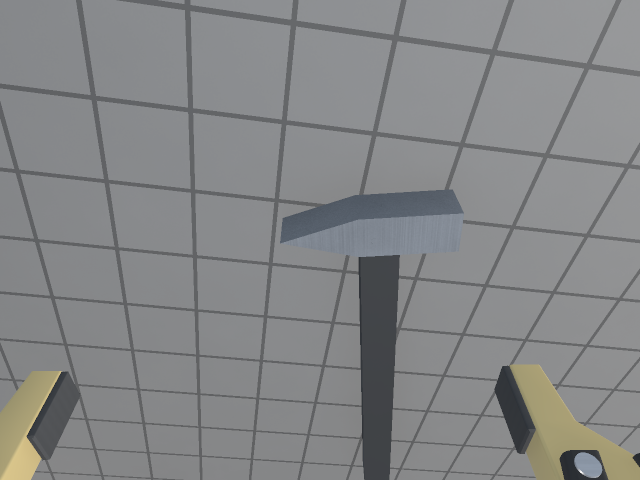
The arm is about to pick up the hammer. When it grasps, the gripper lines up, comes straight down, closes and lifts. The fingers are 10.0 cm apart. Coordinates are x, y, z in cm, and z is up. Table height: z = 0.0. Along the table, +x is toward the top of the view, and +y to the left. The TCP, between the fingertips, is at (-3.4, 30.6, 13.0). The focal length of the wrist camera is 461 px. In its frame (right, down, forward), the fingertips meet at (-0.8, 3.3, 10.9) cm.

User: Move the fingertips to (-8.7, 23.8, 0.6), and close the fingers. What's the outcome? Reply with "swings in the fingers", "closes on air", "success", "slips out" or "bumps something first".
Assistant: success

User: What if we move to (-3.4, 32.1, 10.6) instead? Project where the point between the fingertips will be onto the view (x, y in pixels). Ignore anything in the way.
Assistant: (236, 309)

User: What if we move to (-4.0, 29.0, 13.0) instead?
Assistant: (352, 396)
